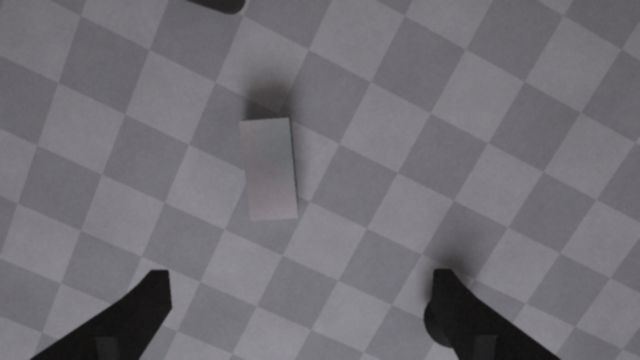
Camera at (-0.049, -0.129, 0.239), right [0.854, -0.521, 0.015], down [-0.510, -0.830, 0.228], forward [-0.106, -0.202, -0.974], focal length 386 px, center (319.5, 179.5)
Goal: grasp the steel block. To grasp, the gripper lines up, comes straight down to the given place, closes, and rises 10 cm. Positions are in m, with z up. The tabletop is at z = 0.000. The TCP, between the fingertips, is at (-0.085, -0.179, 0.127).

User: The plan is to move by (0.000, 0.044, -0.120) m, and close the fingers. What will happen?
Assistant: It's held firmly, and lifts cleanly.
